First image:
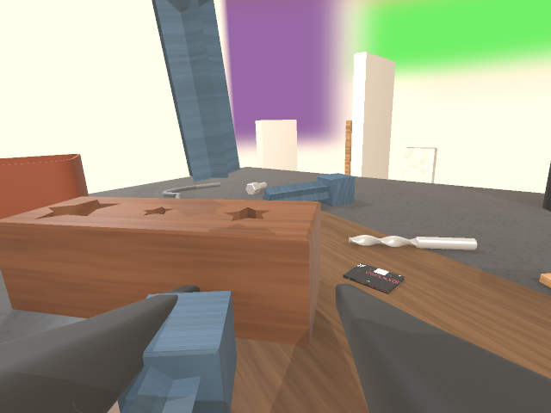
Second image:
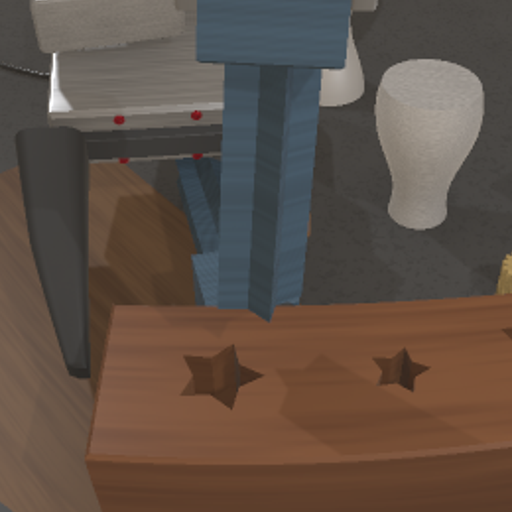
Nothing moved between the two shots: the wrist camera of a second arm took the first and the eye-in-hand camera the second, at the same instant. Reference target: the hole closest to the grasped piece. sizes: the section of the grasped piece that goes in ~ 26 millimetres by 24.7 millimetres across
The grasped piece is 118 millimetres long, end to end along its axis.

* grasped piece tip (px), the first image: (214, 174)
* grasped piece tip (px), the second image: (255, 294)
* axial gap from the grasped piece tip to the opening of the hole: 23.9 mm
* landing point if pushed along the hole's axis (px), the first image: (218, 220)
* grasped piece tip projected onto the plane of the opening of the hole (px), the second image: (257, 345)

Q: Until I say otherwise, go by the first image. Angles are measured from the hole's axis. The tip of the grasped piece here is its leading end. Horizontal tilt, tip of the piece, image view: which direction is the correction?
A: Left

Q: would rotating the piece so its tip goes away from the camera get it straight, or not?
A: no
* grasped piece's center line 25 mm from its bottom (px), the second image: (259, 227)
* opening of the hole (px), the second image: (218, 375)
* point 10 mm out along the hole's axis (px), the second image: (216, 355)
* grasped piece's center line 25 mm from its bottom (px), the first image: (204, 123)
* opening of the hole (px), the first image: (247, 213)

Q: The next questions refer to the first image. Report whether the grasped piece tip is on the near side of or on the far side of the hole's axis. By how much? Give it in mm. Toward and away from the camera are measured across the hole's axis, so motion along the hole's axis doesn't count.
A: 7.4 mm to the near side

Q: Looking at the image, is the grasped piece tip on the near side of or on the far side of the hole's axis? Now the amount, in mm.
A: 7.4 mm to the near side
